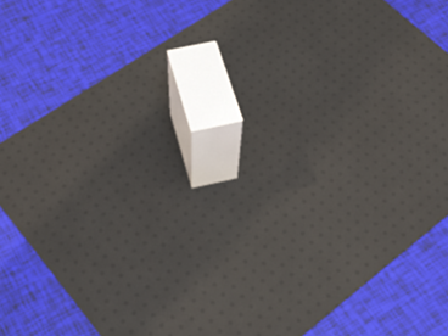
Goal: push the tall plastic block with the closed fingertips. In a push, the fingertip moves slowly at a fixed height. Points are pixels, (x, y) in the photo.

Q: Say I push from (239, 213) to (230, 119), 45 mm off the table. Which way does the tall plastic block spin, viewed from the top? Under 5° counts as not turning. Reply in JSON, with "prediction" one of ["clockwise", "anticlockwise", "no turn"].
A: {"prediction": "anticlockwise"}
